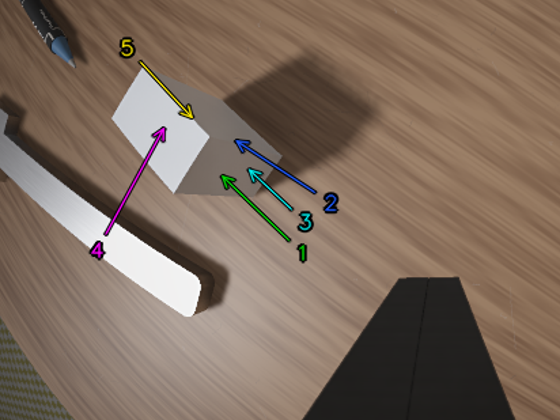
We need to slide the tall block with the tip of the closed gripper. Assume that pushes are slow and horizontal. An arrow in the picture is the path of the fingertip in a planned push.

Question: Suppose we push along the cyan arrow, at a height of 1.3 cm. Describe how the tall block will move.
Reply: It slides along with almost no turn.
